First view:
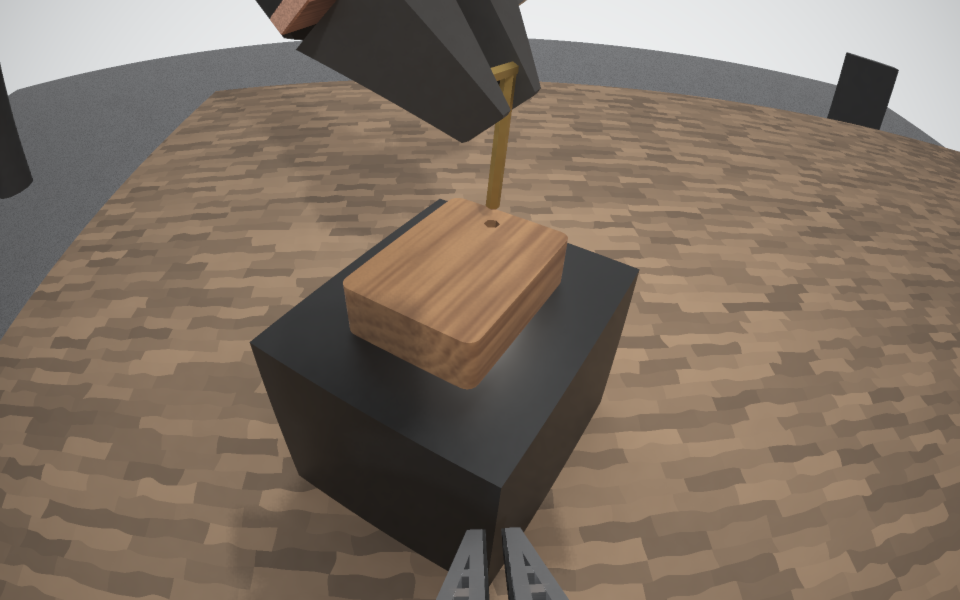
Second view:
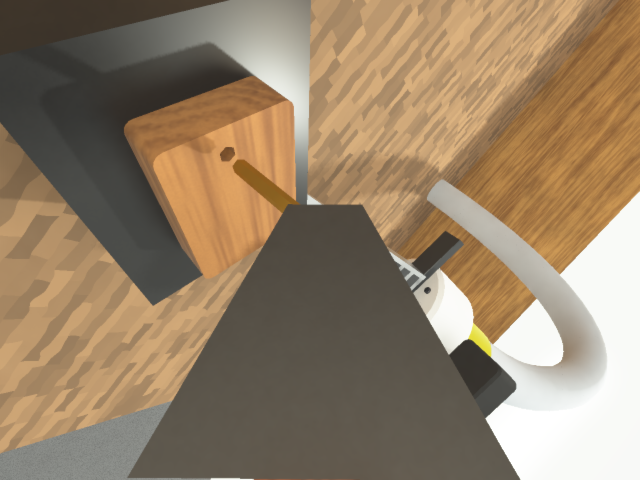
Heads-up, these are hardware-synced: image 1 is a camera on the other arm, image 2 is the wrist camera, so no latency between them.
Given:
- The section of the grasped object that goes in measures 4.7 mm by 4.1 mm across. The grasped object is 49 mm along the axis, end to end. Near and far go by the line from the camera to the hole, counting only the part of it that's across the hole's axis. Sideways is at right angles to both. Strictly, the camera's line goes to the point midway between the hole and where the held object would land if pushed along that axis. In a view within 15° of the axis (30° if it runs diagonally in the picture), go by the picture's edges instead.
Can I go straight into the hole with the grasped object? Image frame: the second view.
Not yet. Tilt the grasped object's rear end 3° down in the image and 4° away from the camera, pivoting on its tip. Twist it 5° clockwise, as seen from its rear end. Then guide it straight in.
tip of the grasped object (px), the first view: (492, 207)
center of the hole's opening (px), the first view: (491, 223)
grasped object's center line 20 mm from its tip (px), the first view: (499, 150)
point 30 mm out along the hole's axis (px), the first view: (497, 142)
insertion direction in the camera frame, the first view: [-0.05, 0.76, 0.65]
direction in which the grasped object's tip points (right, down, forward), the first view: [-0.10, 0.80, 0.59]
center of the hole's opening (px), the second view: (227, 154)
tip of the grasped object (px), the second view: (238, 165)
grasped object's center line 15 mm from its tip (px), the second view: (269, 191)
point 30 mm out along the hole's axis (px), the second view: (290, 213)
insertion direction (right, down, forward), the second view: [-0.66, -0.62, 0.42]
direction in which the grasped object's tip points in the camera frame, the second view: [-0.67, -0.56, 0.48]
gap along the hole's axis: 6.4 mm
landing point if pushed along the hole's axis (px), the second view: (226, 154)
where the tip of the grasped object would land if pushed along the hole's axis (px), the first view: (491, 223)
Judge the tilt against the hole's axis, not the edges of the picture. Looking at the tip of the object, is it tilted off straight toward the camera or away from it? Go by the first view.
Toward
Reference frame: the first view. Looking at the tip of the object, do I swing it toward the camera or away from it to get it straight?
Away
